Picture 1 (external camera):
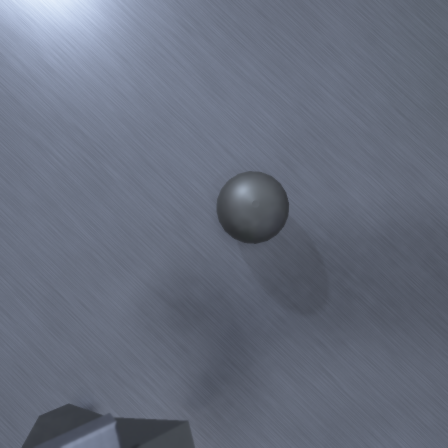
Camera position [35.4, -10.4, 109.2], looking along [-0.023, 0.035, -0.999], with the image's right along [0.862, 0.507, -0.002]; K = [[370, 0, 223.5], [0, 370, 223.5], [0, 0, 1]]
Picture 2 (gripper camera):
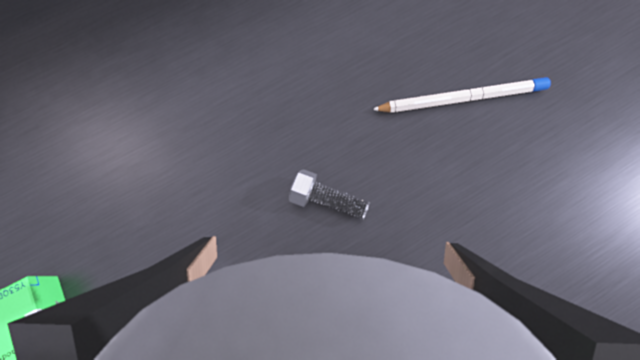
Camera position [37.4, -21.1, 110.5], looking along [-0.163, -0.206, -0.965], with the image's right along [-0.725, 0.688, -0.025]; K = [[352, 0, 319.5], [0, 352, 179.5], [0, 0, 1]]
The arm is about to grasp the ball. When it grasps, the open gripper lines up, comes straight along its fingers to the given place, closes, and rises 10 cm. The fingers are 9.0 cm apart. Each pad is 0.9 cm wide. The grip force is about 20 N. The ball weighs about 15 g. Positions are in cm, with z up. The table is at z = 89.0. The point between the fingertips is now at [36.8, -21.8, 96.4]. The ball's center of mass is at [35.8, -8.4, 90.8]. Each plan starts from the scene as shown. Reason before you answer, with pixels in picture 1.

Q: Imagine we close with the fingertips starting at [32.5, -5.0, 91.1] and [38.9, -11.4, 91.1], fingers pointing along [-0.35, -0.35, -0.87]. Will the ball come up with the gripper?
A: Open fingertips: [230, 115] and [277, 293]
Their height above the table: 2.1 cm
Way in: clear.
The fingers overlap it by 1.5 cm from their tips.
Width at the pads: 3.4 cm
Once gripped, the pads press on it about 15° from head-on.
Weight: about 15 g
Center of mass: [252, 207]
The pads can hold that.
Answer: Yes

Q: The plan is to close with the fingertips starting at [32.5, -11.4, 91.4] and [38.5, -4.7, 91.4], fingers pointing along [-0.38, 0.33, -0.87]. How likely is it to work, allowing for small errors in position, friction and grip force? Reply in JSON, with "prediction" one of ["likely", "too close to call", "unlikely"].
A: Open fingertips: [163, 227] and [340, 169]
Their height above the table: 2.4 cm
Way in: clear.
The fingers overlap it by 1.5 cm from their tips.
Width at the pads: 3.4 cm
Once gripped, the pads press on it about 10° from head-on.
Weight: about 15 g
Center of mass: [252, 207]
The pads can hold that.
Answer: {"prediction": "likely"}
